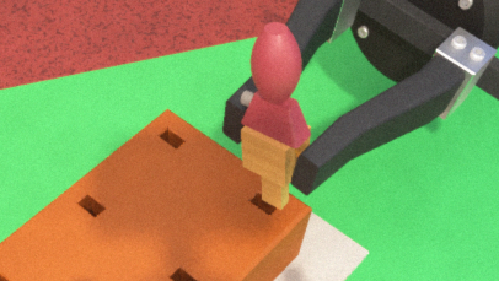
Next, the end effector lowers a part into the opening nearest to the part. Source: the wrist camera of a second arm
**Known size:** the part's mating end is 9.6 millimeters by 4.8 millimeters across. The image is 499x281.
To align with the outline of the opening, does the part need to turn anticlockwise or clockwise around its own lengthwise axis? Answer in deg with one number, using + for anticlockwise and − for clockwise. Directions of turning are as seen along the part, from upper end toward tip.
-2
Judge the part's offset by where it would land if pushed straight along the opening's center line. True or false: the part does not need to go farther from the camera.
False
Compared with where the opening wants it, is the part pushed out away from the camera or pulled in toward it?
Pulled in
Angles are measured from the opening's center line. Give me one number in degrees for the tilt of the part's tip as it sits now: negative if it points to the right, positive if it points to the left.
-7°
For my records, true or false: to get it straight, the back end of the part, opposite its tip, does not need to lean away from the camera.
True
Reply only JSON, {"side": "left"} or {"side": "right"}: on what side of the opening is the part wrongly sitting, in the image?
{"side": "right"}
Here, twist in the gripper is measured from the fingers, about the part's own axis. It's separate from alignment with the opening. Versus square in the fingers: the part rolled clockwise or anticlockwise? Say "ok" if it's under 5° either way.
ok
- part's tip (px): [275, 201]
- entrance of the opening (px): [264, 202]
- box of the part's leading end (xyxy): [262, 193, 287, 209]
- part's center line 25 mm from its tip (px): [275, 153]
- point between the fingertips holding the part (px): [267, 148]
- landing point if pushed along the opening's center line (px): [271, 217]
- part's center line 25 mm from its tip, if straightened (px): [283, 158]
